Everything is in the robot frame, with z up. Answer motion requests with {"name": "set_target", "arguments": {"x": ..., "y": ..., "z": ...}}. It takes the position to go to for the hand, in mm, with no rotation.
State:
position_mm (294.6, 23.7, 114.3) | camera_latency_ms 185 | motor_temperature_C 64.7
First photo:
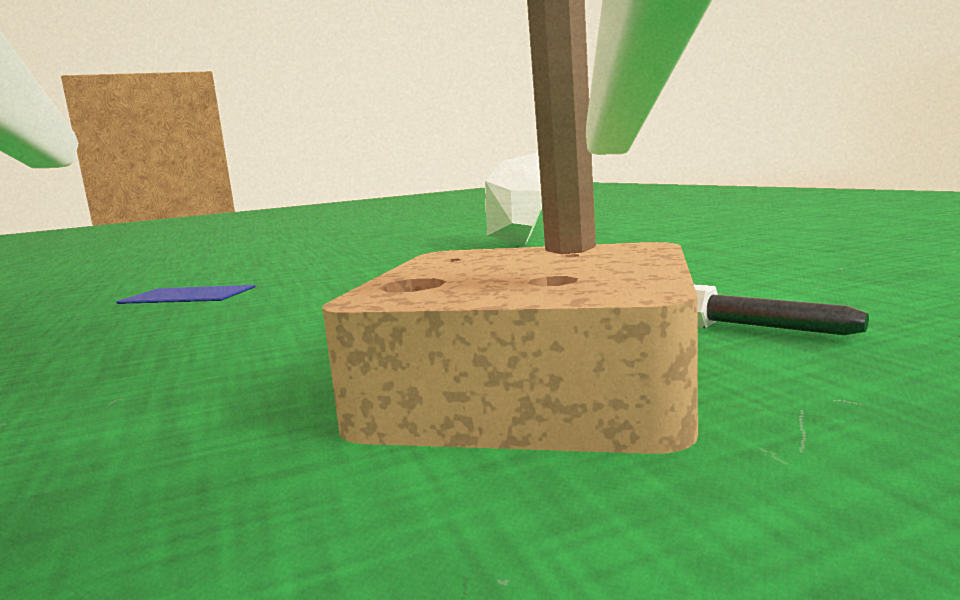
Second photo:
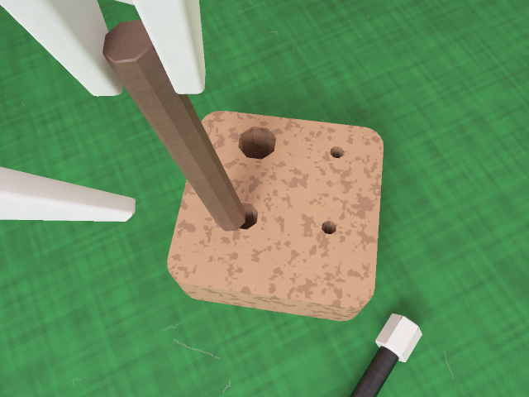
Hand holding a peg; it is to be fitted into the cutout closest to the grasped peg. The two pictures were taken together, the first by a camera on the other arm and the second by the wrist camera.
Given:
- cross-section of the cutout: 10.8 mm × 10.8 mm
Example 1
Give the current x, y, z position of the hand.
(294.6, 23.7, 114.3)
